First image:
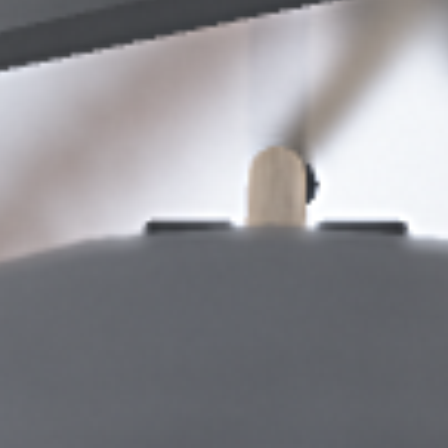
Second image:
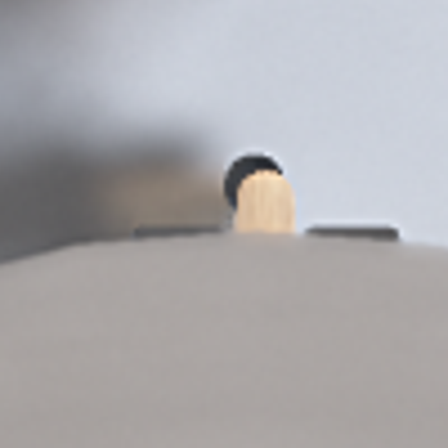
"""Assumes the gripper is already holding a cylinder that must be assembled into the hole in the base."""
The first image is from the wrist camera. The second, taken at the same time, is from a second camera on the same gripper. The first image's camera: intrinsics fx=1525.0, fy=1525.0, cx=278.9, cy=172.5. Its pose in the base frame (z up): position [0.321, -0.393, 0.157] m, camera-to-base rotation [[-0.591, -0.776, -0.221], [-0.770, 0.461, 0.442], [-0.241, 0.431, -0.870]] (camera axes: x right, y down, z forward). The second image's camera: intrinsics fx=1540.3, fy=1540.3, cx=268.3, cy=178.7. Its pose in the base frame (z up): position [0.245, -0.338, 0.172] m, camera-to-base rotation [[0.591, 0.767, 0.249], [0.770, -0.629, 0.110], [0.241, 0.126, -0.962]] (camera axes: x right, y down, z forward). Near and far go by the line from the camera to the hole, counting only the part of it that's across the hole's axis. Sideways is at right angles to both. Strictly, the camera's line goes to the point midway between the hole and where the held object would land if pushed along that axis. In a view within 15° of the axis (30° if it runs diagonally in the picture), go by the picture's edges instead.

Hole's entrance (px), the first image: (288, 182)
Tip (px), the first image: (276, 173)
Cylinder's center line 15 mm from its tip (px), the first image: (276, 219)
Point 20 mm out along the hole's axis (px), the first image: (238, 275)
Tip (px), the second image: (266, 198)
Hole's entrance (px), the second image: (254, 184)
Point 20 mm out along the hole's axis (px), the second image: (304, 212)
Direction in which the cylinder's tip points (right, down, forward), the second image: [0.00, -0.29, 0.96]
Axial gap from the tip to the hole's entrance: 1.0 mm
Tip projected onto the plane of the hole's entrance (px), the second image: (263, 197)
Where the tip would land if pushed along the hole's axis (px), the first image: (278, 169)
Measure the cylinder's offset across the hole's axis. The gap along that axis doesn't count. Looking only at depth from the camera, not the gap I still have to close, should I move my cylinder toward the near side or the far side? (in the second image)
Toward the near side.
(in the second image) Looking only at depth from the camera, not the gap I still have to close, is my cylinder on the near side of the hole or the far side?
It's on the far side.
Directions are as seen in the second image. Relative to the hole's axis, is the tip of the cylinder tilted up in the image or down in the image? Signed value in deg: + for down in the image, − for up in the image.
-15
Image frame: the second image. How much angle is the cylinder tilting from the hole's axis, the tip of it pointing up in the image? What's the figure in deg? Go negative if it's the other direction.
15
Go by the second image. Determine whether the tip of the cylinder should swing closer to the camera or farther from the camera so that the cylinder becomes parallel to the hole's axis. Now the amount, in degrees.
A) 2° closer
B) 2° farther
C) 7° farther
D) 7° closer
D
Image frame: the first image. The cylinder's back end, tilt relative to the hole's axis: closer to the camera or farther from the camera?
Closer
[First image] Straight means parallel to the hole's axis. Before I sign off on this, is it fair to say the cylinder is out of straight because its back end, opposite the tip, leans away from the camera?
No
